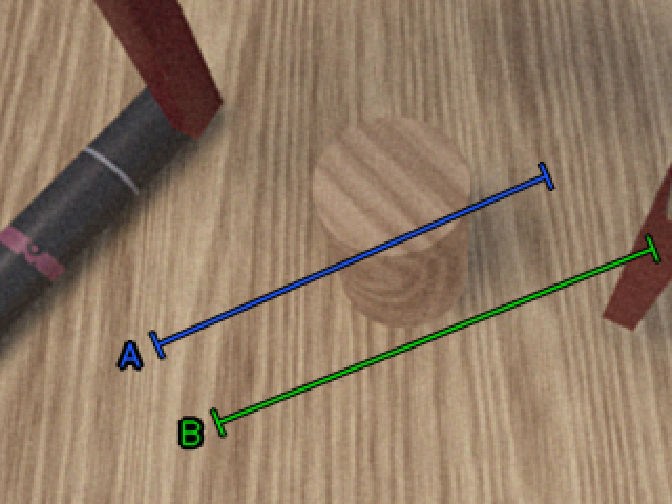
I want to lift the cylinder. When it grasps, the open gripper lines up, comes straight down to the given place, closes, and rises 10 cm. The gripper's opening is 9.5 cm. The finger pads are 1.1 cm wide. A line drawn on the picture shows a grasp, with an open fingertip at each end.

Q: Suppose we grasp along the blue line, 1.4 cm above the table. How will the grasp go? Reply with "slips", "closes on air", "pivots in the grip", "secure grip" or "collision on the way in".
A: secure grip
